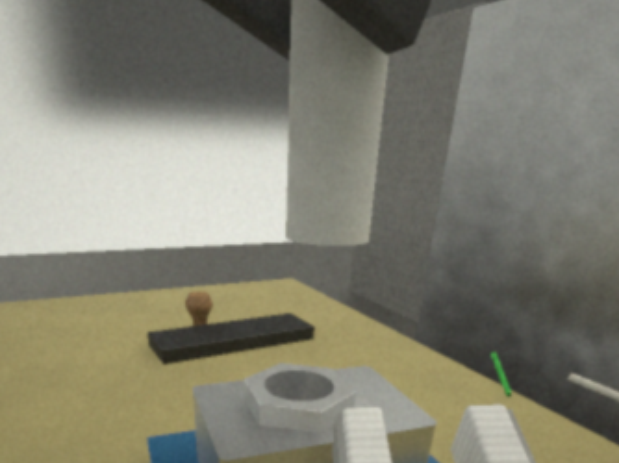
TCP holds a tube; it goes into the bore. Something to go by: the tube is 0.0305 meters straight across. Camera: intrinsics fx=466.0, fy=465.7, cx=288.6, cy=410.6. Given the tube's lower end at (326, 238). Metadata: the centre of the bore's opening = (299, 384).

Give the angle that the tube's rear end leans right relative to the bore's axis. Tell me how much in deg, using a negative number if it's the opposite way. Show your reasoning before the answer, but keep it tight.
Leading end at (326, 238)
50 mm back along its center line: (337, 72)
If it were straight, that would be at (338, 72)
The difference has a component of 0.8 px left
At about 3.16 px/mm, that's 0.8 / 3.16 = 0.3 mm
Its rear end leans asin(0.3 / 50) = 0° that way
Answer: 0

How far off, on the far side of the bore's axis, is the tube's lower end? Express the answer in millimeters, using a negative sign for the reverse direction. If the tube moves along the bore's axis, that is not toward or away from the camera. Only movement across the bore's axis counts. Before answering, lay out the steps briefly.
Leading end at (326, 238), bore at (299, 384)
Gap along the axis ≈ 67.2 mm
Pushed straight in, it lands at (315, 399)
Its miss has a component of 13.6 px towards the camera
Scale that way ≈ 1.0 px/mm
Offset = 13.6 / 1.0 = 13.6 mm
Answer: -13.6
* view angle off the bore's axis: 64°
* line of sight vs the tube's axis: 82°
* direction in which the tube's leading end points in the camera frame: [-0.03, 0.88, 0.48]
